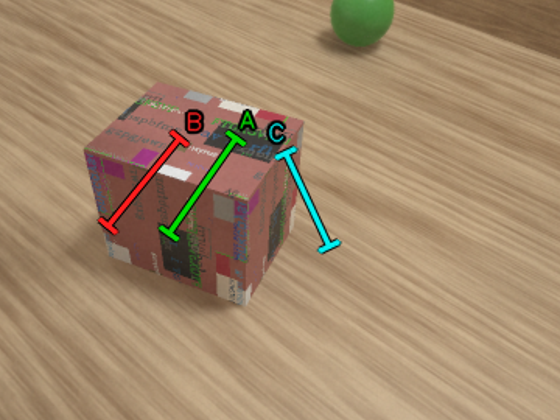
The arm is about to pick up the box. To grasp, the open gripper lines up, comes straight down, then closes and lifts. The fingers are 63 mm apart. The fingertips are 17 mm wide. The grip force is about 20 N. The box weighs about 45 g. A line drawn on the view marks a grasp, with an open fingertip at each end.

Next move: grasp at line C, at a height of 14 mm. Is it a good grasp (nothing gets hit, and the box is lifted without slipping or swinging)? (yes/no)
no
